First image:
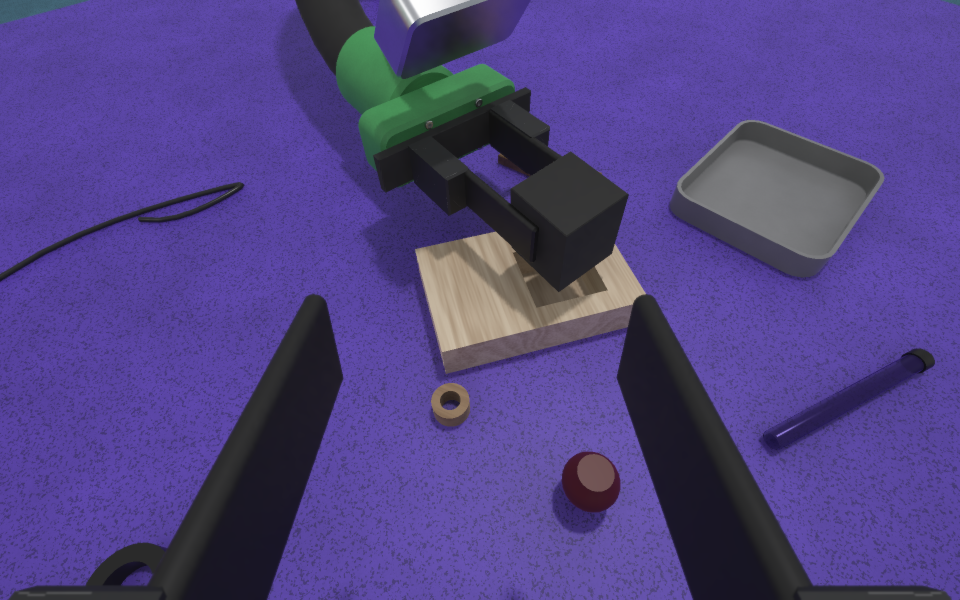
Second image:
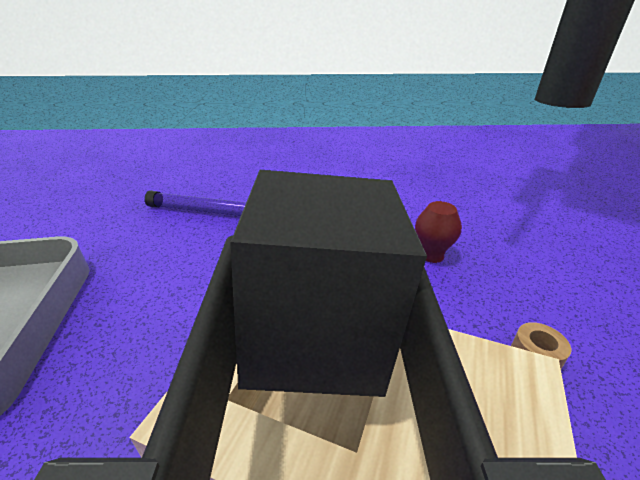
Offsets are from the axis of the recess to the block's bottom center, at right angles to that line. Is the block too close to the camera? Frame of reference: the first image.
No.

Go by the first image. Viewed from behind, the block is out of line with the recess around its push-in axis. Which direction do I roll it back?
Clockwise

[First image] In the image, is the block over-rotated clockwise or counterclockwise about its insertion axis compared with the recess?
counterclockwise

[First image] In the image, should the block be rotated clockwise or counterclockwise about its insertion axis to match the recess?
clockwise

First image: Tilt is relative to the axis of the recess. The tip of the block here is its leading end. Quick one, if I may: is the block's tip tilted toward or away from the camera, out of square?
Away
